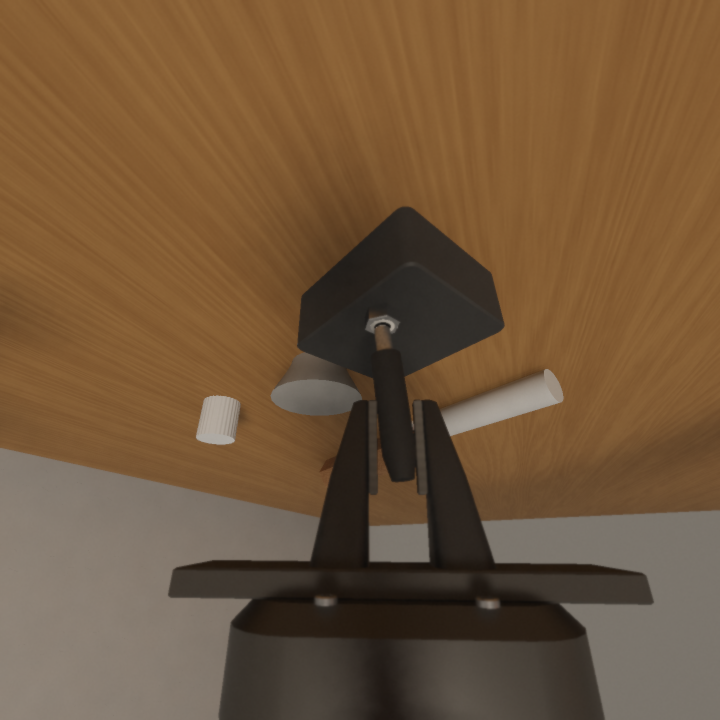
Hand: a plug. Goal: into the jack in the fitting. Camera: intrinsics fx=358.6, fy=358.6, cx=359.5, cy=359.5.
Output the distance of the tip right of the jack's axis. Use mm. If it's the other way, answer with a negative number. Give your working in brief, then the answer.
Tip at (381, 328), jack at (382, 326)
Gap along the axis ≈ 3.0 mm
Pushed straight in, it lands at (381, 320)
Its miss has a component of 0.9 px left
Scale that way ≈ 2.86 px/mm
Offset = 0.9 / 2.86 = 0.3 mm
So: -0.3
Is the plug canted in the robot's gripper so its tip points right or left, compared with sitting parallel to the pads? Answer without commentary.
Left
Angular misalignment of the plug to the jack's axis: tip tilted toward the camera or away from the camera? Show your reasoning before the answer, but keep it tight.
If it were straight, the plug would be seen about 56° from end-on
It's seen about 57° from end-on
Its rear end leans 57 - 56 = 1° away from the camera, so its tip points toward the camera
So: Toward
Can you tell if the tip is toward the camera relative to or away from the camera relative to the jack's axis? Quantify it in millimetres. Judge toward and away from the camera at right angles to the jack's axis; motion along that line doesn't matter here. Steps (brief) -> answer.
Tip at (381, 328), jack at (382, 326)
Gap along the axis ≈ 3.0 mm
Pushed straight in, it lands at (381, 320)
Its miss has a component of 6.1 px toward the camera
Scale that way ≈ 1.65 px/mm
Offset = 6.1 / 1.65 = 3.7 mm
So: Toward, 3.7 mm
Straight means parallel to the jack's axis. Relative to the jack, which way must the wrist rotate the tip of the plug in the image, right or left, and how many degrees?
Right, 4 degrees
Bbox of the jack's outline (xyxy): [374, 321, 391, 331]
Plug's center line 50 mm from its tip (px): (402, 479)
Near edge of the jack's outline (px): (382, 321)
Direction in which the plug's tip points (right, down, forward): [-0.09, -0.88, 0.47]
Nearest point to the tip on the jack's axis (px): (382, 333)
